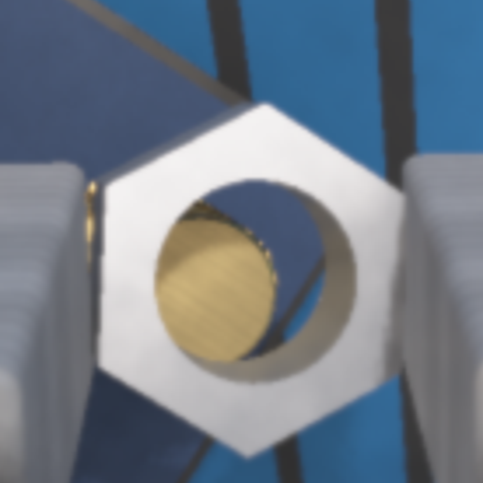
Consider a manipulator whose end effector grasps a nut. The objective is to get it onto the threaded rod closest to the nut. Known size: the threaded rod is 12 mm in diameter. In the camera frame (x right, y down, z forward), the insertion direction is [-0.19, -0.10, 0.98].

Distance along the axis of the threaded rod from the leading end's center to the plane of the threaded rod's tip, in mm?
Can't tell exactly from nearly end-on: about 0 to 14 mm. A look from the side would help.

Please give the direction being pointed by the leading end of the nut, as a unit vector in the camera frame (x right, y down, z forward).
[-0.18, -0.07, 0.98]

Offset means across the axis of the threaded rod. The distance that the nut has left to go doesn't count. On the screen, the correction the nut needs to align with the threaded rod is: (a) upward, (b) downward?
(b) downward

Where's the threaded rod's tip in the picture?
(198, 294)

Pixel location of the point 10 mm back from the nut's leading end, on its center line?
(256, 281)

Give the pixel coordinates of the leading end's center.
(232, 267)

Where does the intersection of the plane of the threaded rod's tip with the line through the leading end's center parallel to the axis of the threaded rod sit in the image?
(214, 253)

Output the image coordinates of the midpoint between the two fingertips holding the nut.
(246, 267)
